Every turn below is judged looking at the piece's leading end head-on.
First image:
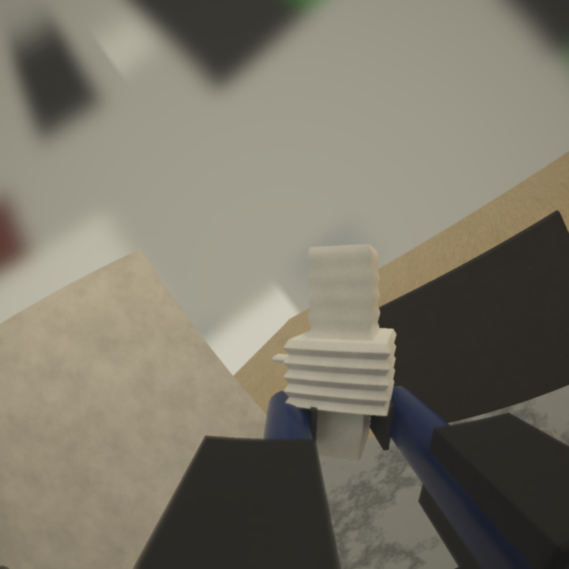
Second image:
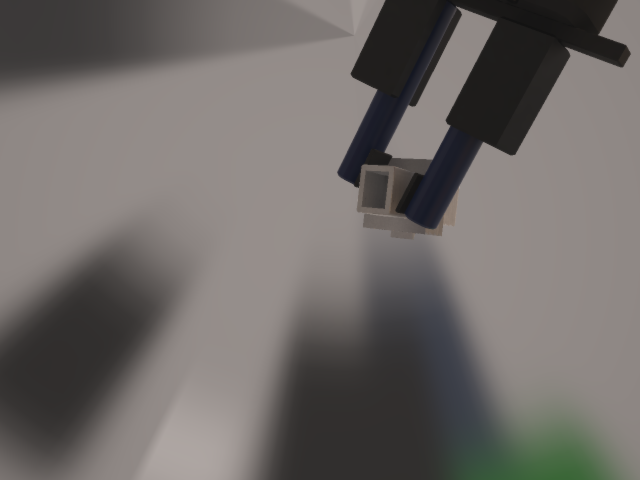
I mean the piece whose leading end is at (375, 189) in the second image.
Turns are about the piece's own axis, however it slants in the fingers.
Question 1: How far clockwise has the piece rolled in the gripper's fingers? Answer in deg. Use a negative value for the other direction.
-23

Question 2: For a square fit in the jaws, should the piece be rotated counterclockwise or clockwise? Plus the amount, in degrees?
Clockwise, 23°

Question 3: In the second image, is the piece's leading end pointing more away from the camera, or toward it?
Toward
